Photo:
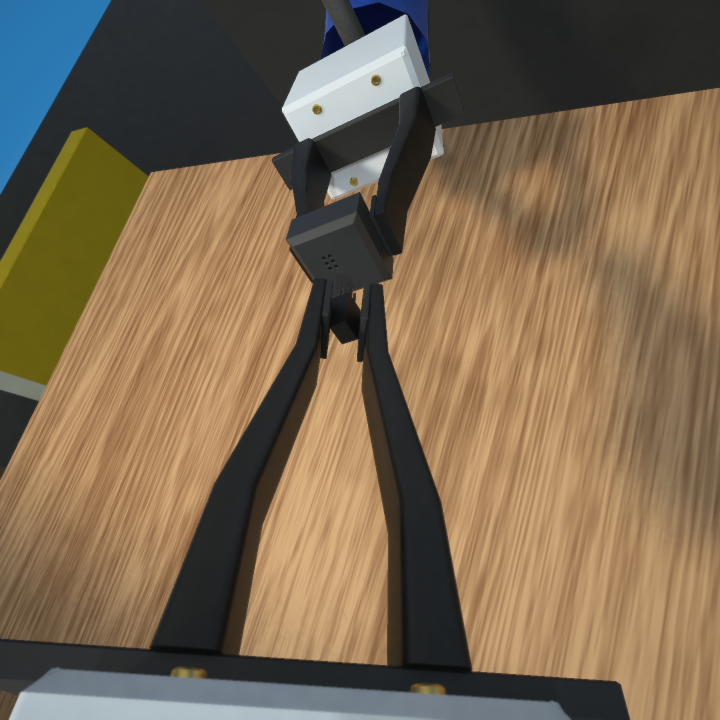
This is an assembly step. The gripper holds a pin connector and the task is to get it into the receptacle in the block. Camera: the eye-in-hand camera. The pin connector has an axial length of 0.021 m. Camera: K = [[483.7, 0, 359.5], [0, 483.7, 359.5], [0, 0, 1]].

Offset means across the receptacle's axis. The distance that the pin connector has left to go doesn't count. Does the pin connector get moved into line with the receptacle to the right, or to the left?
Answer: left
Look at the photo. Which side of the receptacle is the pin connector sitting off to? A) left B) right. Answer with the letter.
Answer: B
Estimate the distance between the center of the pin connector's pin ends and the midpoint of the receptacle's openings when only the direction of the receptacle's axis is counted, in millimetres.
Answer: 21 mm
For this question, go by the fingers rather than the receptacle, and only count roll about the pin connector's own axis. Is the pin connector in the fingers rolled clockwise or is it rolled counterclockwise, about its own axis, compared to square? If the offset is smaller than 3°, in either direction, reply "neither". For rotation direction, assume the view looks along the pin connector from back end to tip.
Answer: counterclockwise
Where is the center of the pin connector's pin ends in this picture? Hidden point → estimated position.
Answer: (348, 289)
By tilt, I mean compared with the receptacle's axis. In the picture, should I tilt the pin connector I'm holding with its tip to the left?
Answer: No
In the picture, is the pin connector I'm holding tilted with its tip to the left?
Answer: Yes
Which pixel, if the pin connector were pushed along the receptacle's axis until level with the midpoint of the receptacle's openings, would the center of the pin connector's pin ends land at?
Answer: (353, 252)
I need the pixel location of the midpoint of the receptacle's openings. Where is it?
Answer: (330, 262)
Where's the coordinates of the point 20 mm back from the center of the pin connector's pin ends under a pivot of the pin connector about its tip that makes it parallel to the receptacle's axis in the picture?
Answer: (342, 331)
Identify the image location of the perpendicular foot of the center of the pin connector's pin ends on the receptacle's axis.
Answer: (323, 299)
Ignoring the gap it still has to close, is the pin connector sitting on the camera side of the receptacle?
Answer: Yes
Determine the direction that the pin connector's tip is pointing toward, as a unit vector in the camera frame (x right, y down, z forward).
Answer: [0.04, -0.74, 0.67]
